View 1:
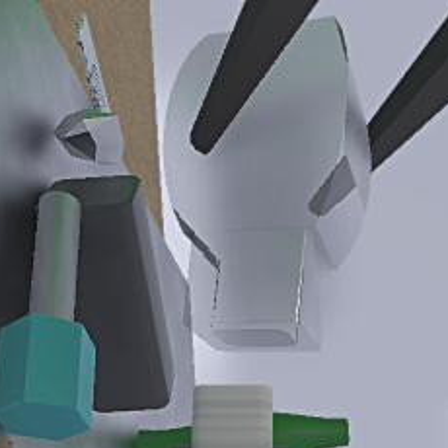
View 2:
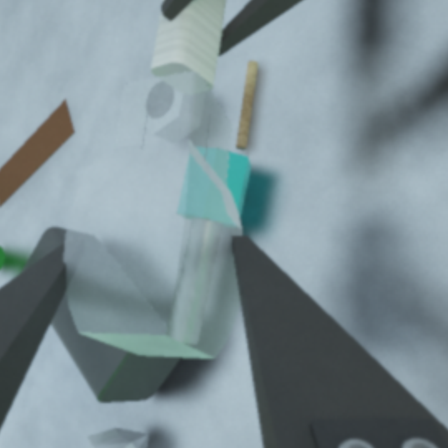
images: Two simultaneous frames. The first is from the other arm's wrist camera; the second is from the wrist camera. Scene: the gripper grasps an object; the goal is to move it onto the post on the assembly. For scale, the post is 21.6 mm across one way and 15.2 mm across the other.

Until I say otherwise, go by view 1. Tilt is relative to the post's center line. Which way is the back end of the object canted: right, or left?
It's canted right.
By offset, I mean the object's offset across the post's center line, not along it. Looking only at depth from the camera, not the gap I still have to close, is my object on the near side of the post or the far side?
It's on the near side.
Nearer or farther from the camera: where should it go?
farther
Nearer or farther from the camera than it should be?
nearer
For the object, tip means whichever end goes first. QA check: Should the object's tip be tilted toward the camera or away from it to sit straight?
The tip should be tilted 8° toward the camera.
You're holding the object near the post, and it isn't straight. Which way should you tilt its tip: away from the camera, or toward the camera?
toward
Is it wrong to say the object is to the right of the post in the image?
No
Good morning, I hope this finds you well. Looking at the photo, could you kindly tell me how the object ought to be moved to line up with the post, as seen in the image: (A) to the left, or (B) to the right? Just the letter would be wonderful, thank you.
A
